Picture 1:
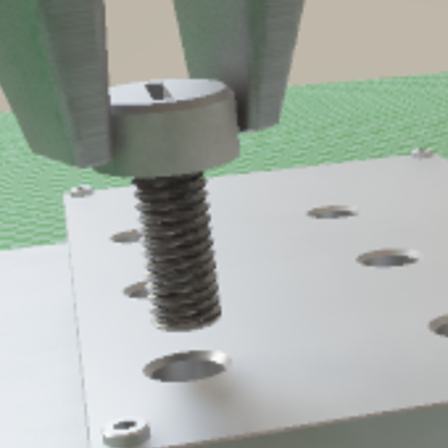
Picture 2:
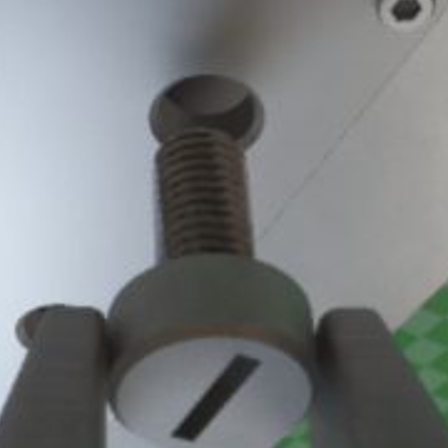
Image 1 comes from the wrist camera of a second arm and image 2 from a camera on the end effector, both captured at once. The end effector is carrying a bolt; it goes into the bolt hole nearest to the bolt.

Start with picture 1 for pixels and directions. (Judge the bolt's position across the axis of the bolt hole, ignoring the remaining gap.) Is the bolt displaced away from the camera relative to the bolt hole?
Yes
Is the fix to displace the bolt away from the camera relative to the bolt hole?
No
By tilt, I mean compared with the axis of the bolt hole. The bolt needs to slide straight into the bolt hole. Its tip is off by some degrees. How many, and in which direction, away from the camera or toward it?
3 degrees, away from the camera.
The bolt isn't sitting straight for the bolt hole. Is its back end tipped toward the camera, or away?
Toward
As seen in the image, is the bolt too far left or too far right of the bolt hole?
Too far right
